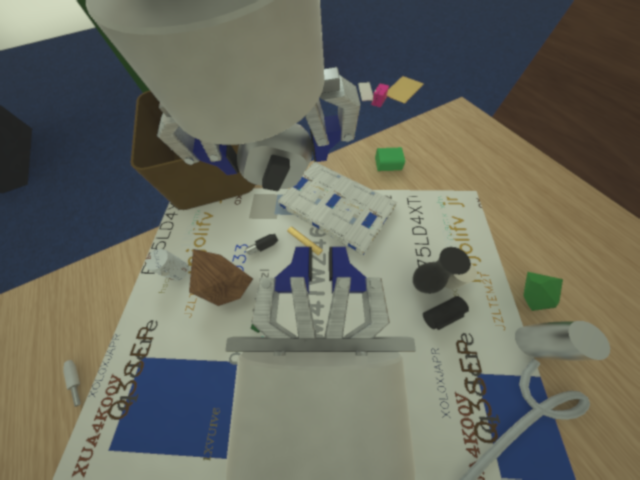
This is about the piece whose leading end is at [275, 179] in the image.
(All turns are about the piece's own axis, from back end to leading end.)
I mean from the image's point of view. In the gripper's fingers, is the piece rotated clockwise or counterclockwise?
Clockwise
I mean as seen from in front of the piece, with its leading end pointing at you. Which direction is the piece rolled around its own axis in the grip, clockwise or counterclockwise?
Clockwise
